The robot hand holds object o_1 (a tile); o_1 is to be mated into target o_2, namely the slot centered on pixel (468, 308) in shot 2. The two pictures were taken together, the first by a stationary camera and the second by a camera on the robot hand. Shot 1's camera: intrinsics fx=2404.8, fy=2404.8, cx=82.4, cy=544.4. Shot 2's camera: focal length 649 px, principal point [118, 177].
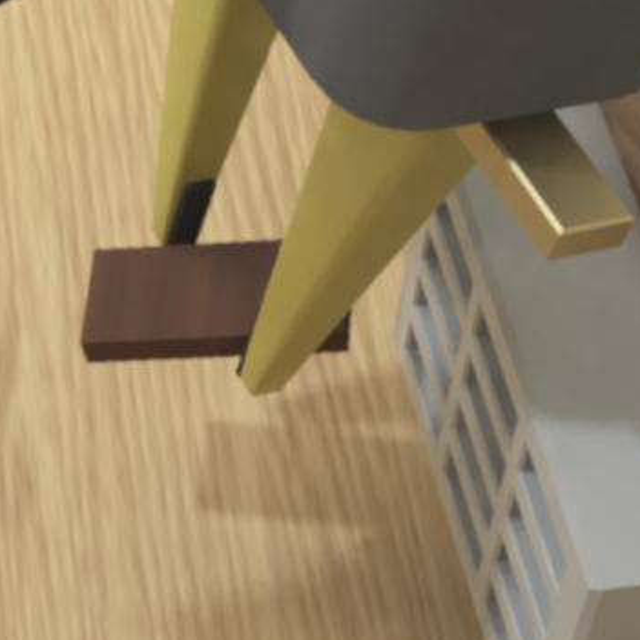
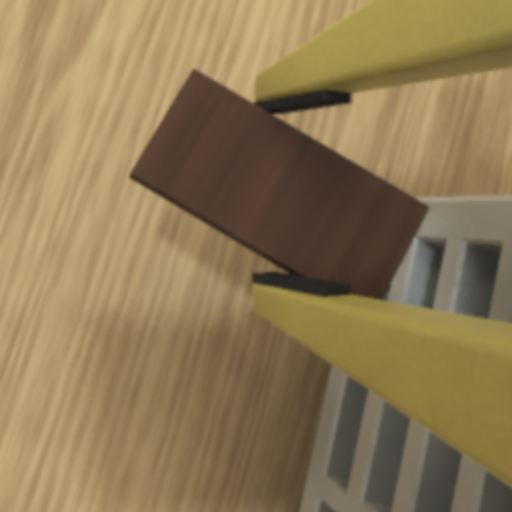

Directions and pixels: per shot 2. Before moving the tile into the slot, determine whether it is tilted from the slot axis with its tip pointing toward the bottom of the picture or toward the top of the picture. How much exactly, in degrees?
down, 15 deg

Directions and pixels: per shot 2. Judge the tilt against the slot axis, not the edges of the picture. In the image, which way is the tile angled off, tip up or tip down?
Tip down

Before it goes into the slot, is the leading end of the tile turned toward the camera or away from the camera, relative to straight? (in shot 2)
toward

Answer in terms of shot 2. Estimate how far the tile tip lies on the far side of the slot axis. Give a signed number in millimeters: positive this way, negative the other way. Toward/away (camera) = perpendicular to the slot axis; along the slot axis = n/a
2.3

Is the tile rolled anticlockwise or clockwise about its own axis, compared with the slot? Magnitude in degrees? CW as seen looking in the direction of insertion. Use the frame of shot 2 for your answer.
0 deg

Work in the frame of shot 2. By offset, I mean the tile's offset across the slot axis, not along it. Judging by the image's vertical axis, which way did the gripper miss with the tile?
Up

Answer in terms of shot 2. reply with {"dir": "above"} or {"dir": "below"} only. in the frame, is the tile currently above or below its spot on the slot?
{"dir": "above"}

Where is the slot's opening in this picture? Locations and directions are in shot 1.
[441, 294]

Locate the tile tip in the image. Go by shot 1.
[350, 293]

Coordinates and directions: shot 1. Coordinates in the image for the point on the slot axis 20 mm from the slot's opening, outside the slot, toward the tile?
[325, 308]

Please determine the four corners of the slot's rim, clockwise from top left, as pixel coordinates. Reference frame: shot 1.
[427, 229], [460, 331], [454, 360], [422, 258]

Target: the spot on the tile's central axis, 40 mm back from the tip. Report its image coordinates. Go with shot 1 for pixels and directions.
[122, 304]

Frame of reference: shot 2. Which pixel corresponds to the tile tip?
[394, 261]

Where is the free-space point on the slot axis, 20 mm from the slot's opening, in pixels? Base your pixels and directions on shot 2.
[369, 279]

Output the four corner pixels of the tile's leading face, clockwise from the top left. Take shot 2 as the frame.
[413, 210], [430, 207], [373, 317], [359, 315]

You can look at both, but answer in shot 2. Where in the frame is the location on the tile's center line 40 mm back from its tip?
[189, 140]

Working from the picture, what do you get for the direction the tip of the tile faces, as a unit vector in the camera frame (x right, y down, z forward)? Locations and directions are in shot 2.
[0.86, 0.51, -0.03]

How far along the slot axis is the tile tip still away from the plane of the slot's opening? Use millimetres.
14.6 mm

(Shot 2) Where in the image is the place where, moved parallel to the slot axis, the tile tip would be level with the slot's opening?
[465, 282]

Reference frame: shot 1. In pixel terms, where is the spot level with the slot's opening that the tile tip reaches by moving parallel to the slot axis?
[433, 283]
